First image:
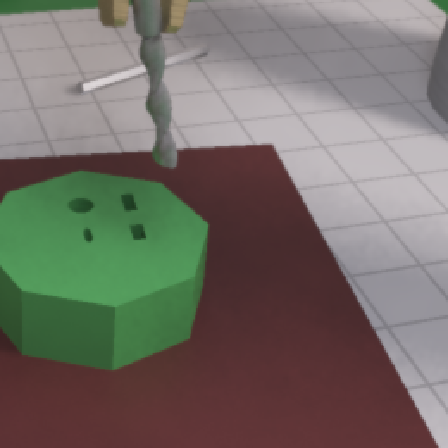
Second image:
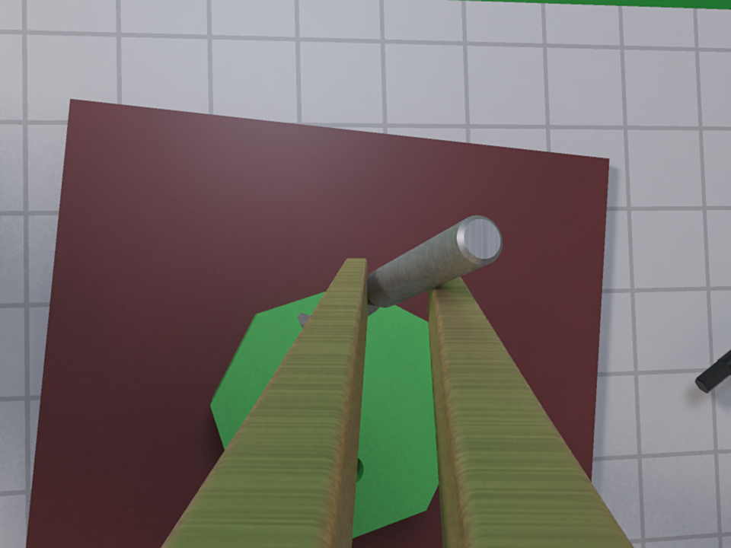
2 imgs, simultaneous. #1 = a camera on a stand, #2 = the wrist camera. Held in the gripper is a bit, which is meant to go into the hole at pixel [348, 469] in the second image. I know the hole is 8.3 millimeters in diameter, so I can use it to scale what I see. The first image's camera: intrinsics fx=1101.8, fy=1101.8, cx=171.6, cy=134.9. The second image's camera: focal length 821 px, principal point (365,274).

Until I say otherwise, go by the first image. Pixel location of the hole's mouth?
(80,205)

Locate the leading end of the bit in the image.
(165,162)

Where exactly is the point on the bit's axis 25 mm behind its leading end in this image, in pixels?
(157,92)

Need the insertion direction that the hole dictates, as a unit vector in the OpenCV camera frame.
[-0.06, 0.86, 0.51]

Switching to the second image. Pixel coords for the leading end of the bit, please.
(309,325)

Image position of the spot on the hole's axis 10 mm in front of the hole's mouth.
(353,477)

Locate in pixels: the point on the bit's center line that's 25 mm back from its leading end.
(345,307)

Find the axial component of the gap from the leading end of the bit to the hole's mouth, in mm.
39 mm

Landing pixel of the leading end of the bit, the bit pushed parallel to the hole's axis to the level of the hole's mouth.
(296,323)

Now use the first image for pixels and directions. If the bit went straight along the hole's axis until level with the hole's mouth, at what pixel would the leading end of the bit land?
(157,275)

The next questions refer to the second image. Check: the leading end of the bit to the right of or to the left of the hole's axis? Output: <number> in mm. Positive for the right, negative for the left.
-14

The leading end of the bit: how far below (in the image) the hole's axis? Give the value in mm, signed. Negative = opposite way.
-39

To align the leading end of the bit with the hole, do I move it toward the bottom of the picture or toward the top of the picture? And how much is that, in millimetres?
down, 39 mm

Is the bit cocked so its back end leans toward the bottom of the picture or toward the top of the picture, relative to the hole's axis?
up

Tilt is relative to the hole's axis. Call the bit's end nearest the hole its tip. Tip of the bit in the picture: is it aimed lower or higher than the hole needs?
lower

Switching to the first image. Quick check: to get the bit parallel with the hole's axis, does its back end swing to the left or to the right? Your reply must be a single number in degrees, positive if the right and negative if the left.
9

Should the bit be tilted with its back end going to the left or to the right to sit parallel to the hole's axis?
right

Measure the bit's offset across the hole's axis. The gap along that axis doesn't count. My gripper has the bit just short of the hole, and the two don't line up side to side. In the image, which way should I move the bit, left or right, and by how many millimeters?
Left, 24 mm
